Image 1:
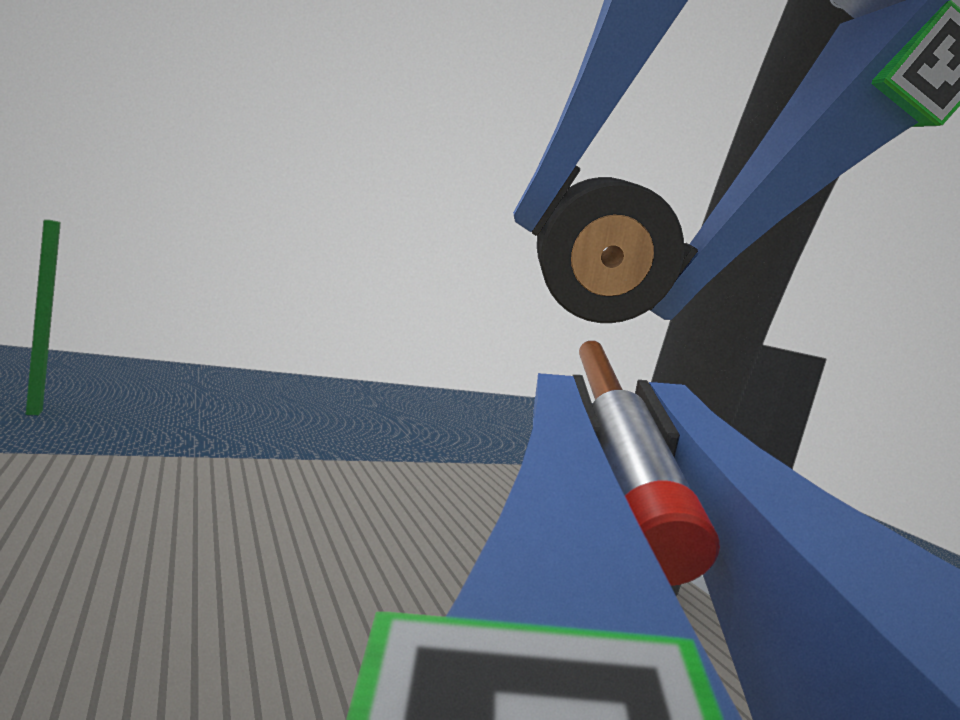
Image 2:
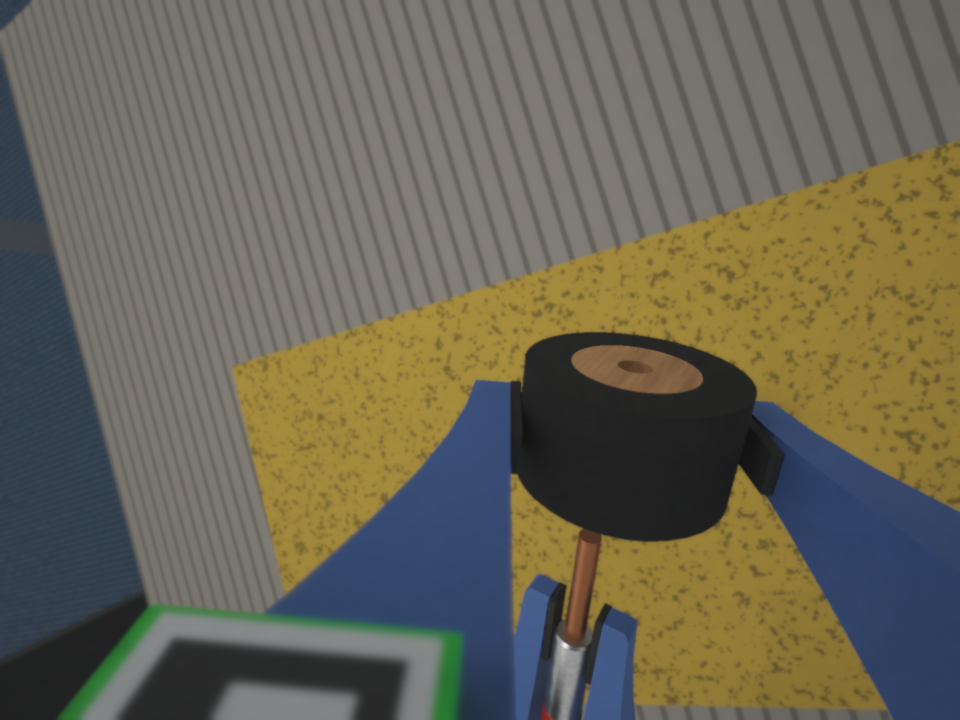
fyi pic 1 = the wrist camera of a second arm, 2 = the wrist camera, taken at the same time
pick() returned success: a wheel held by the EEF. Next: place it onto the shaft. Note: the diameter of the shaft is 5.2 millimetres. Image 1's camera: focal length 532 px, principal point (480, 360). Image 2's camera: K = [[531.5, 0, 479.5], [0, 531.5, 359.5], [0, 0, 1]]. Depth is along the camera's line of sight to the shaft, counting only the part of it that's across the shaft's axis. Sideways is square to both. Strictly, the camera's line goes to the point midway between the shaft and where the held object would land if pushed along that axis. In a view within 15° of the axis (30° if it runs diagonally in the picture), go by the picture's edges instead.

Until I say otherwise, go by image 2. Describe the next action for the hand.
Move the wheel 3.0 mm to the left and 17.0 mm further from the camera. Then guide it straight on.

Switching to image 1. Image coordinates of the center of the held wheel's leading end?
(612, 256)

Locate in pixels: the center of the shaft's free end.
(591, 351)

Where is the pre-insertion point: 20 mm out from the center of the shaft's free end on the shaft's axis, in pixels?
(579, 322)

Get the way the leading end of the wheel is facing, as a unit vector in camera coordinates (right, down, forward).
[-0.04, 0.38, -0.93]

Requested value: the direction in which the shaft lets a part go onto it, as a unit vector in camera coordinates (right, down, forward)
[-0.04, 0.38, -0.93]

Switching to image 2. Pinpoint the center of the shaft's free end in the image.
(590, 535)

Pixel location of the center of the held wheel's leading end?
(616, 475)

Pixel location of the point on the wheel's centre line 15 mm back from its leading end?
(629, 398)

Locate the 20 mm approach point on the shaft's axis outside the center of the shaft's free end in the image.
(602, 458)

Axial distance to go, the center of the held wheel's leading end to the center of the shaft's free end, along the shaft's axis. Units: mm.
26.9 mm

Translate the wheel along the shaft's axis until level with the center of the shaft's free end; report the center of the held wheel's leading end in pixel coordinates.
(595, 594)

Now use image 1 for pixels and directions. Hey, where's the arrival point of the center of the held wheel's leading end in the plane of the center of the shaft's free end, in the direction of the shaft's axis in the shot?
(636, 282)
